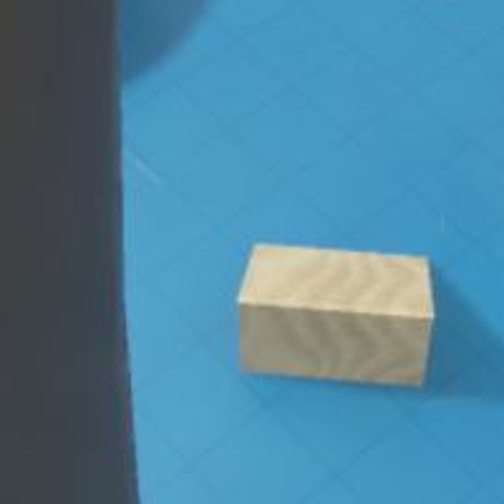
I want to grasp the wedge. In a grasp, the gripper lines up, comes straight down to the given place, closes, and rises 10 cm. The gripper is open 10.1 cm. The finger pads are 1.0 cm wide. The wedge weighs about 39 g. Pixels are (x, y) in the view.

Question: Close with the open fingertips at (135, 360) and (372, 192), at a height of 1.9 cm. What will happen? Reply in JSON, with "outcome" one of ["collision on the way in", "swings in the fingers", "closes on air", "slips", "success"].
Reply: {"outcome": "slips"}
